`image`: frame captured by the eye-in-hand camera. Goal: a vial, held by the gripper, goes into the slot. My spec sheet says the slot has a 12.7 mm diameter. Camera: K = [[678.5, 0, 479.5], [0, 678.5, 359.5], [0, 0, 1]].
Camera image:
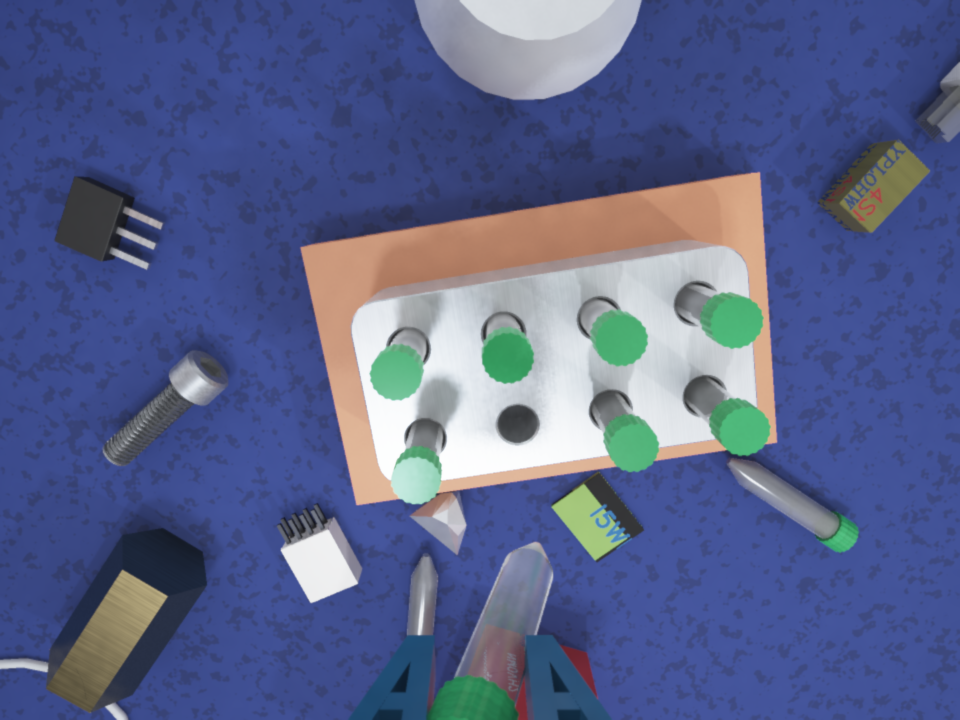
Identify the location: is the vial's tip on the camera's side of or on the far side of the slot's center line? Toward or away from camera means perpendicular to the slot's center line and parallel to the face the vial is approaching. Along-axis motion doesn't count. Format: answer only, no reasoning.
far side

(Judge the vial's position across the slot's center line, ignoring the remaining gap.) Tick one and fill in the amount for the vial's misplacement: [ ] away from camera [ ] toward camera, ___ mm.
Away from camera, 7.9 mm

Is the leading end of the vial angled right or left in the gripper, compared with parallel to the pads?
right

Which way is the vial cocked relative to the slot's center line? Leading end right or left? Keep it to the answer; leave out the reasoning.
right

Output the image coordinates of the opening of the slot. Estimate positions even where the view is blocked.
(517, 424)

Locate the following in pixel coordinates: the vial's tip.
(536, 547)

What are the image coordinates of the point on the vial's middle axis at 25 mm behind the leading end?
(512, 613)

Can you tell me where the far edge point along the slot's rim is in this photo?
(520, 443)

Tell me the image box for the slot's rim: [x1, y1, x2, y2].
[497, 405, 537, 443]

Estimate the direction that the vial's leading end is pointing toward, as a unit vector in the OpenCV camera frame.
[0.26, -0.26, 0.93]

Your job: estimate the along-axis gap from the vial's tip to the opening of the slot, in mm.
63.5

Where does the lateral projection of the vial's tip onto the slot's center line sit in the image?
(532, 515)

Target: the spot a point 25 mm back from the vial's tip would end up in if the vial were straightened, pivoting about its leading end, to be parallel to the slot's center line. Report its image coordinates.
(546, 612)

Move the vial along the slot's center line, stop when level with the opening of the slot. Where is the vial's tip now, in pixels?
(520, 448)
